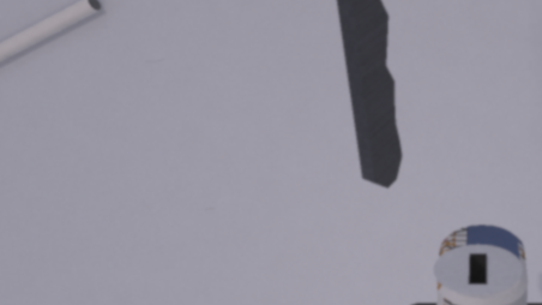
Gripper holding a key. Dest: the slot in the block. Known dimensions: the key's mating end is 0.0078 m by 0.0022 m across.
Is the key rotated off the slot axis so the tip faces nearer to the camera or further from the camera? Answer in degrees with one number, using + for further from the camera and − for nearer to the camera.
+13

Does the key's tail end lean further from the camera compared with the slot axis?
No

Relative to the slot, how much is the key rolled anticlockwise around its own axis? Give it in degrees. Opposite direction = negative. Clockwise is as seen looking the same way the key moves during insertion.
-27

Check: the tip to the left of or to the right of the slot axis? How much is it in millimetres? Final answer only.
Left, 13.2 mm
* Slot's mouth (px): (478, 268)
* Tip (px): (386, 181)
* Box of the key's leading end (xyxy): [375, 175, 397, 188]
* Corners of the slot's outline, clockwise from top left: (469, 253), (487, 253), (487, 284), (468, 284)
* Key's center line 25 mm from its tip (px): (367, 20)

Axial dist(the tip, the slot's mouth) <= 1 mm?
No
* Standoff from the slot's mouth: 15.1 mm
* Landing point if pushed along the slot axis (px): (392, 269)
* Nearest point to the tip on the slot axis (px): (477, 181)
